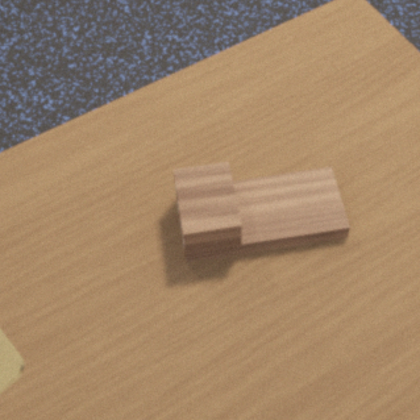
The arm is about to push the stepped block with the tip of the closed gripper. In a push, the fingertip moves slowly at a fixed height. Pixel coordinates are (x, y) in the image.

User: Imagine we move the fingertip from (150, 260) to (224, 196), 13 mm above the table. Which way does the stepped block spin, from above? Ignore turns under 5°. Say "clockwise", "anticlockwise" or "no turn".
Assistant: clockwise
